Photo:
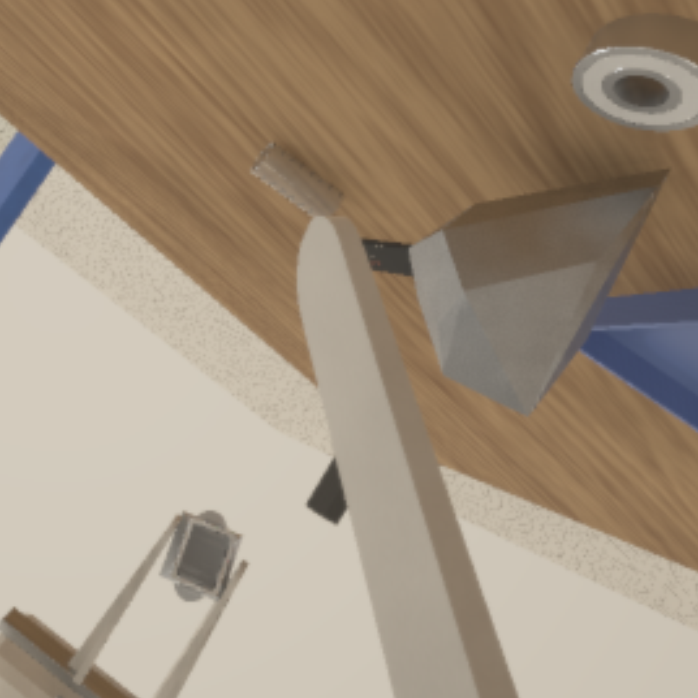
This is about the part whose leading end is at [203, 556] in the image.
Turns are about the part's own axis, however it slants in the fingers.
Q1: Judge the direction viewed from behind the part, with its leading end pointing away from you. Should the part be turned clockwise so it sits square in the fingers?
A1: No
